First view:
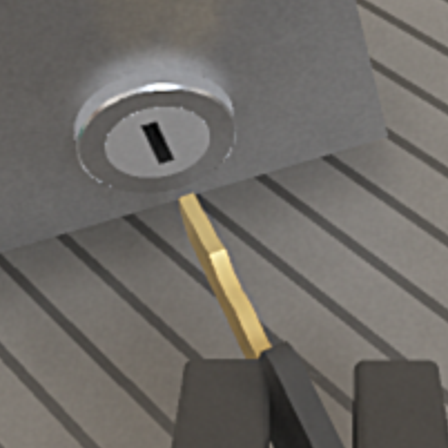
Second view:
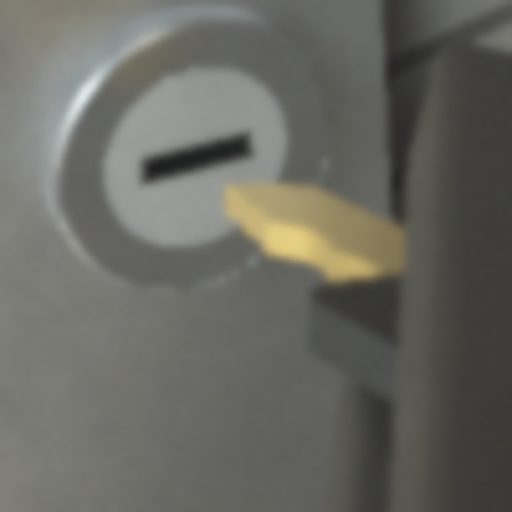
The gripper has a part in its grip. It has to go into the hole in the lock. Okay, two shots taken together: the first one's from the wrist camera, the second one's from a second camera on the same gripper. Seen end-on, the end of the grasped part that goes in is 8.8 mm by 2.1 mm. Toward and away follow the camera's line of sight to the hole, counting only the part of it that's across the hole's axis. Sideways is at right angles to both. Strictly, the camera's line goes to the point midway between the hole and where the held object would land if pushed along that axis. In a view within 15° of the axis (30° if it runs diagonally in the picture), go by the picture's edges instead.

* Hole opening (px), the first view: (157, 143)
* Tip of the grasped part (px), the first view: (186, 201)
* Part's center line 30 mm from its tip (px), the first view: (277, 390)
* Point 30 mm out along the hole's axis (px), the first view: (188, 322)
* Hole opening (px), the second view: (196, 157)
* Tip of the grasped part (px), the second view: (242, 198)
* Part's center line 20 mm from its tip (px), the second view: (374, 263)
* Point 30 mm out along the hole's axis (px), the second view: (352, 347)
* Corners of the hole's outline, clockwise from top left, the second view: (139, 157), (250, 129), (252, 157), (141, 185)
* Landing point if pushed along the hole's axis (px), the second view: (185, 129)
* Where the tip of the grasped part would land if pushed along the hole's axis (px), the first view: (174, 134)
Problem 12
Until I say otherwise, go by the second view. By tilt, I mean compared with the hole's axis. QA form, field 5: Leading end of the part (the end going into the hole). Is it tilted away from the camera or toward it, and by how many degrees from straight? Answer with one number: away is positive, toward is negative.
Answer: 7°
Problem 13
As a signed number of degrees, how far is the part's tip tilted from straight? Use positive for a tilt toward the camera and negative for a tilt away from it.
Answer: -7°
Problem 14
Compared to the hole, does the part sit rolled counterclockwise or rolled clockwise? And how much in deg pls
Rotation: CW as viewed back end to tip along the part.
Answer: Clockwise, 12°
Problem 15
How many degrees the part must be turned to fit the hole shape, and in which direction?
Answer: 12° counterclockwise
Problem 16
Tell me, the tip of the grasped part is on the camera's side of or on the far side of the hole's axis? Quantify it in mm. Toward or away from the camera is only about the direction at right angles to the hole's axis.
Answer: Camera's side, 3 mm
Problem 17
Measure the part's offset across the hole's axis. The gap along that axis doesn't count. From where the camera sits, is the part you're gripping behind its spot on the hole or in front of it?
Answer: In front
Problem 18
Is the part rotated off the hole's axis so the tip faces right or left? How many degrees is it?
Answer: Left, 11°
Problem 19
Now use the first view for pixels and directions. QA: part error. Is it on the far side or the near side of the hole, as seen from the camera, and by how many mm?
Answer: Near side, 1 mm
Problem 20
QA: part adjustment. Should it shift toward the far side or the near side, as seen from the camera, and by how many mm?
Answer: Far side, 1 mm
